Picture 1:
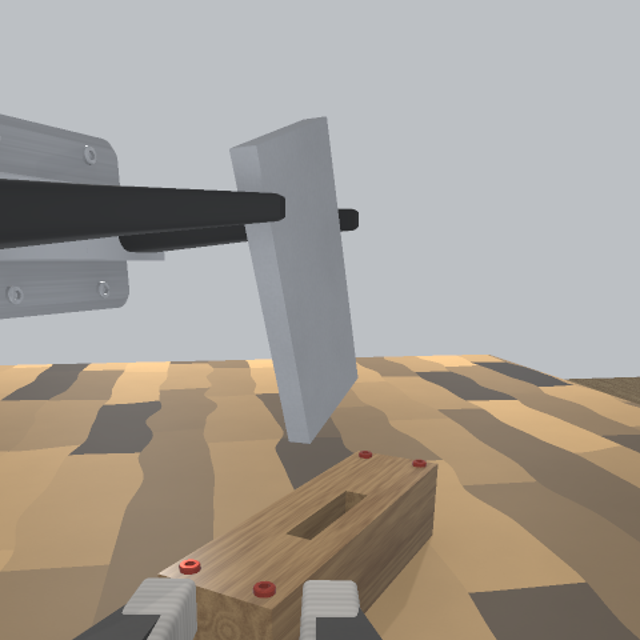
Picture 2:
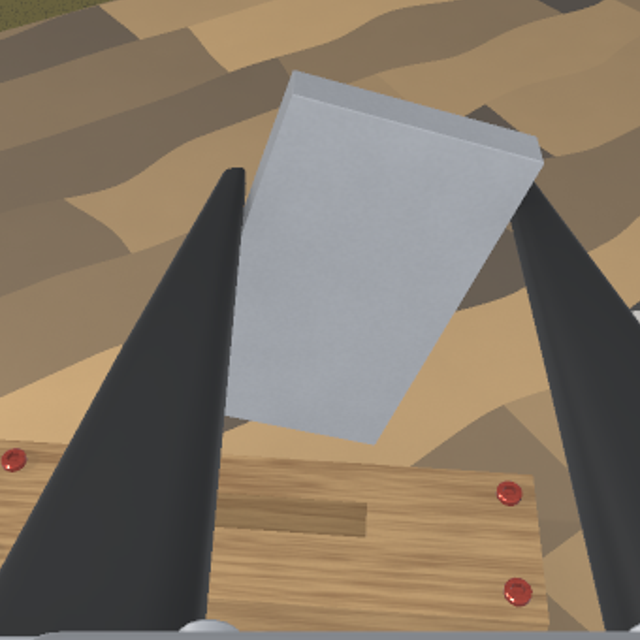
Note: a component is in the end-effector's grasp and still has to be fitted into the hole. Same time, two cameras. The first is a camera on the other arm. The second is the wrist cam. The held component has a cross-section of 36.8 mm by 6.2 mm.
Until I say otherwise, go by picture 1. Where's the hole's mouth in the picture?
(329, 513)
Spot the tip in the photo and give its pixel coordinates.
(325, 408)
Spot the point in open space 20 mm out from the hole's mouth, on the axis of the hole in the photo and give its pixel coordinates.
(330, 450)
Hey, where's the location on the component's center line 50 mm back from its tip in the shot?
(297, 224)
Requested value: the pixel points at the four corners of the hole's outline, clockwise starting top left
(285, 533), (345, 490), (368, 495), (310, 540)
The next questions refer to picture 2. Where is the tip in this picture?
(279, 412)
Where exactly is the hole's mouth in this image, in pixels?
(272, 513)
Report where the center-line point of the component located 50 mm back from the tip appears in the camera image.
(371, 218)
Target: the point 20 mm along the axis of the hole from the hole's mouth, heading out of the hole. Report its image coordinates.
(269, 453)
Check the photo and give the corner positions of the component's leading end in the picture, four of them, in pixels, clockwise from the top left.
(182, 379), (372, 418), (374, 445), (178, 407)
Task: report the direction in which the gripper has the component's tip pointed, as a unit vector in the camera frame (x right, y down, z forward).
[-0.31, 0.72, 0.62]
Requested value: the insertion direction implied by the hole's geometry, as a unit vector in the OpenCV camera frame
[0.00, 0.78, 0.63]
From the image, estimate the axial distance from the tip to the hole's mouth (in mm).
33.0 mm
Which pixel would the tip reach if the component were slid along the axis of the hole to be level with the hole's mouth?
(283, 516)
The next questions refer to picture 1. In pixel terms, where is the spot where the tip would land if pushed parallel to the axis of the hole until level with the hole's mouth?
(324, 515)
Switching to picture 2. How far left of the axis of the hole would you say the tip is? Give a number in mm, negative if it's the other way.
-2.2
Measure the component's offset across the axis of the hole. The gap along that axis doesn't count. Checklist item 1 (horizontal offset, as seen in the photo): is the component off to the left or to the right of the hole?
Right
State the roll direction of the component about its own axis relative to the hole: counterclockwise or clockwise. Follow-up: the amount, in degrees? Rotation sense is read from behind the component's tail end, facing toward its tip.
counterclockwise, 5°
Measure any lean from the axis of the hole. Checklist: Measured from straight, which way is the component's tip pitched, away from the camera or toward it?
The tip is pitched 3° away from the camera.
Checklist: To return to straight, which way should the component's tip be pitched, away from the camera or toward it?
The tip should be pitched 3° toward the camera.
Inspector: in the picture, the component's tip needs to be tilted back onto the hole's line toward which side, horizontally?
Right
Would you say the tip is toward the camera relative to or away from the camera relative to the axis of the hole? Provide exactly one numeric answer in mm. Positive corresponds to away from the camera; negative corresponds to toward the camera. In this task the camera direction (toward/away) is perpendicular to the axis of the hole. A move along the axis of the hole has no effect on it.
-0.9
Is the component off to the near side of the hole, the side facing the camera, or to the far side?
near
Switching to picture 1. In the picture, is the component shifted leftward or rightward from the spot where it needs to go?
It's shifted leftward.
